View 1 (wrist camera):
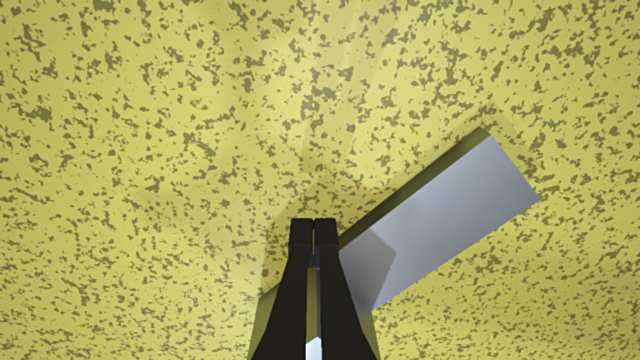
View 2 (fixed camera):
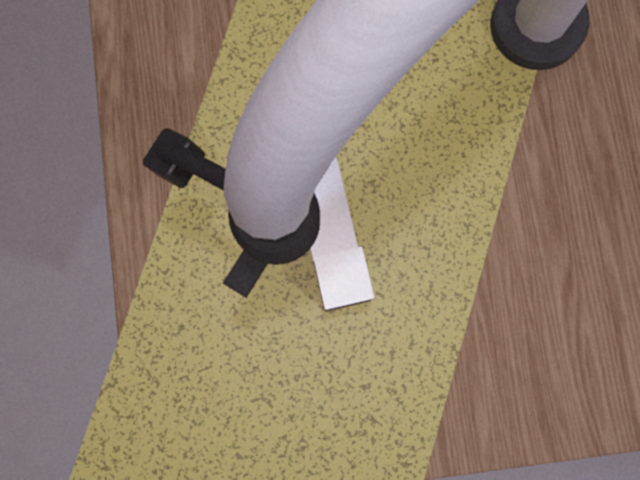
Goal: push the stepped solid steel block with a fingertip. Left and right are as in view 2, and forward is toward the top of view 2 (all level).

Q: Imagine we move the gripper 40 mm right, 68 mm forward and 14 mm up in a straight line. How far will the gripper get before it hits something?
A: All the way
